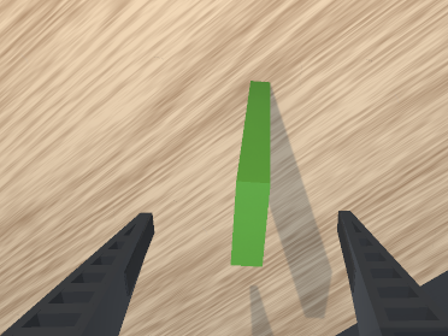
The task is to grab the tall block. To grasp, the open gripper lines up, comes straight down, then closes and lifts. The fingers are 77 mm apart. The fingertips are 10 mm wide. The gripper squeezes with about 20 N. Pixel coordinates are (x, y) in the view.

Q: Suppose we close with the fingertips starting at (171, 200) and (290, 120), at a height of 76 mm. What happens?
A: It's held firmly, and lifts cleanly.
